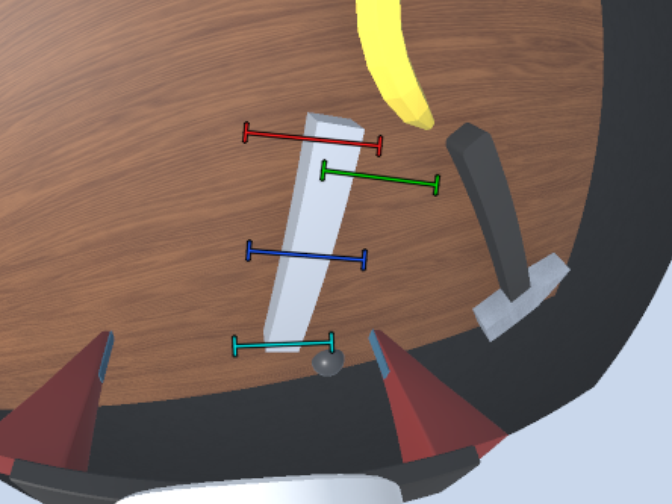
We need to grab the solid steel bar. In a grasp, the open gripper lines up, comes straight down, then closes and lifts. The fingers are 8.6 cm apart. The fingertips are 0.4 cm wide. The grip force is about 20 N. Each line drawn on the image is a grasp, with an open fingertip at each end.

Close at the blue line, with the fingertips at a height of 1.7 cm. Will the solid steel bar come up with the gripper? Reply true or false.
true
